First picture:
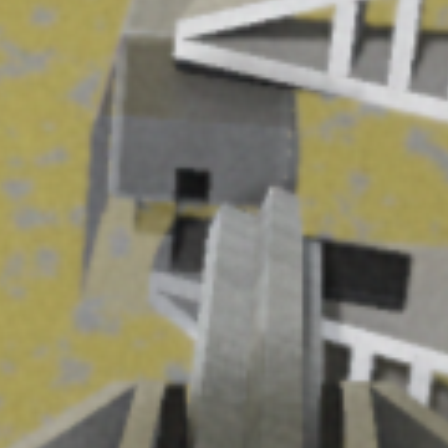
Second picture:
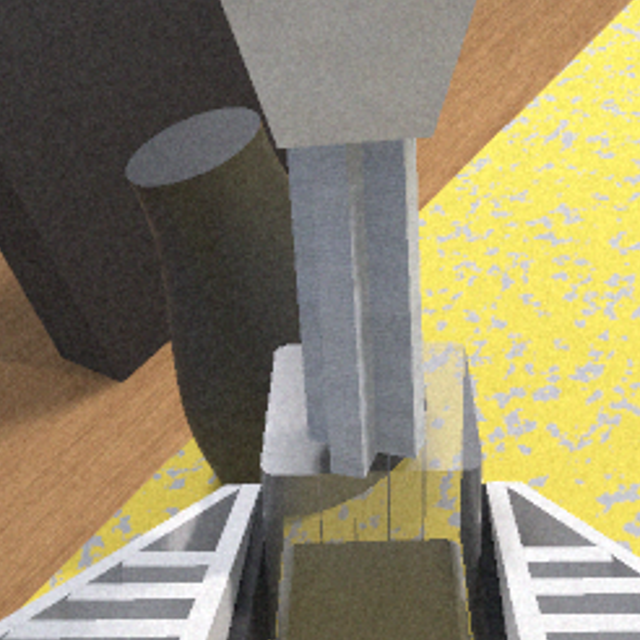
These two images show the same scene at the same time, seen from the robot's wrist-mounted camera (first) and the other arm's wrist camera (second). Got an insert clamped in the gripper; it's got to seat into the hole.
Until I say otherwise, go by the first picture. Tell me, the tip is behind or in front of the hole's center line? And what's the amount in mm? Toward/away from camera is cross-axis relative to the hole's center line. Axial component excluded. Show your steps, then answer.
The first picture: tip at (264, 237), hole at (189, 220)
The second picture: tip at (367, 438), hole at (371, 402)
Let g be the gap along the axis, d the offset away from the first picture's camera, and s the offset to the right in the first picture
s ≈ 5.6 mm
In the first picture it looks 0.6 mm out along the axis: 0.41 g + 0.91 d - 0.05 s = 0.6
In the second picture it looks -2.5 mm out along the axis: 0.8 g - 0.01 d - 0.6 s = -2.5
Solving: g = 1.1 mm, d = 0.5 mm
Answer: Behind, 0.5 mm
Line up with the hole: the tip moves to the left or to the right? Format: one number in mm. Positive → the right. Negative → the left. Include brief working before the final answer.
Tip at (264, 237), hole at (189, 220)
Gap along the axis ≈ 1.1 mm
Pushed straight in, it lands at (264, 230)
Its miss has a component of 75.3 px to the right
Scale that way ≈ 13.48 px/mm
Offset = 75.3 / 13.48 = 5.6 mm
Answer: -5.6
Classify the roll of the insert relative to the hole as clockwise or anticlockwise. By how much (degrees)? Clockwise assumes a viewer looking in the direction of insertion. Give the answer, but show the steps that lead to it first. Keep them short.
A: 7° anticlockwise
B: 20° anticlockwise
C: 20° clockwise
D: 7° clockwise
Across its tip, its midline runs from (215, 216) to (313, 257)
Matched to the hole, that would run from (211, 232) to (318, 241)
So it's rolled about 20° clockwise
Answer: C
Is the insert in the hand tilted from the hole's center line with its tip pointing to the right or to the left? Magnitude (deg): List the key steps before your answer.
Tip at (264, 237)
20 mm back along its center line: (257, 391)
If it were straight, that would be at (263, 380)
The difference has a component of 5.4 px to the left
At about 16.44 px/mm, that's 5.4 / 16.44 = 0.3 mm
Its back end leans asin(0.3 / 20) = 1° that way, so its tip points to the right
Answer: Right, 1°
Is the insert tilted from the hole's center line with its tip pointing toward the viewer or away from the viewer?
Toward
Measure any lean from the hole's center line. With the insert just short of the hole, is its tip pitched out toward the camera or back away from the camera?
Out toward the camera
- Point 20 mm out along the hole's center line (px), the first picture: (173, 359)
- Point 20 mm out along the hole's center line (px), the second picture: (369, 160)
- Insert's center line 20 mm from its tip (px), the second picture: (353, 179)
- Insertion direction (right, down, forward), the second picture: [-0.01, 0.94, 0.34]
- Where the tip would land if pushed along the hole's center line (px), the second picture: (367, 451)
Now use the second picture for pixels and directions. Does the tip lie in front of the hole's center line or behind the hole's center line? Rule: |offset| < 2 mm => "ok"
In front
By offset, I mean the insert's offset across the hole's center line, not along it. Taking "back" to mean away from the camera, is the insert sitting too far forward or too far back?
too far forward
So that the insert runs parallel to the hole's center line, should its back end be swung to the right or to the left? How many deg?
Right, 2°
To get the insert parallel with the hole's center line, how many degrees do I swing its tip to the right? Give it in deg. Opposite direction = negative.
-2
